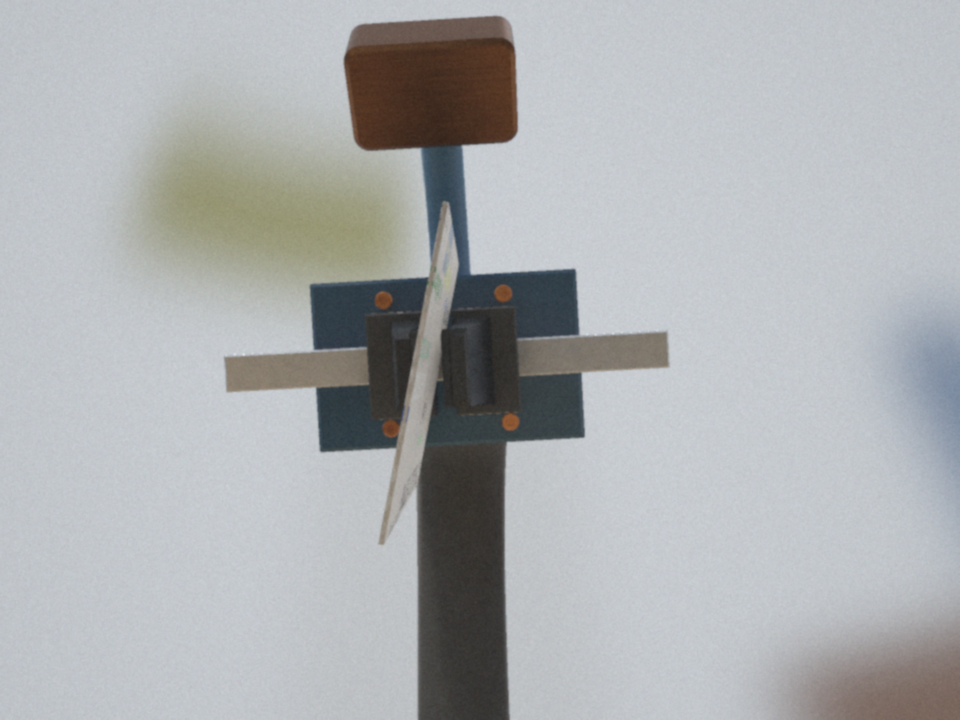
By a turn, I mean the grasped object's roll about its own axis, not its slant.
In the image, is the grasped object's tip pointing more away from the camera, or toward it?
toward
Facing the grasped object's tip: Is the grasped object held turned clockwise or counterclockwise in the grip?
clockwise
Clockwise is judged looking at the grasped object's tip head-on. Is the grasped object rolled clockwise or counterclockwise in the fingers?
clockwise
